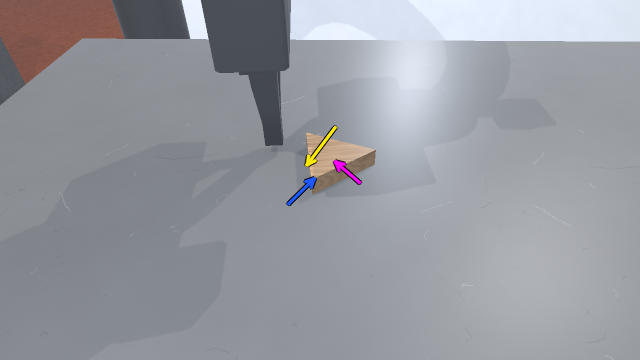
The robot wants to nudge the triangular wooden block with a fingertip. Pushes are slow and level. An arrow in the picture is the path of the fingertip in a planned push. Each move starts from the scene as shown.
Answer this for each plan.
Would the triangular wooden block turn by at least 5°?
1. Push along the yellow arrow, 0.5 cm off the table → Yes
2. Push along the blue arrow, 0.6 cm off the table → Yes
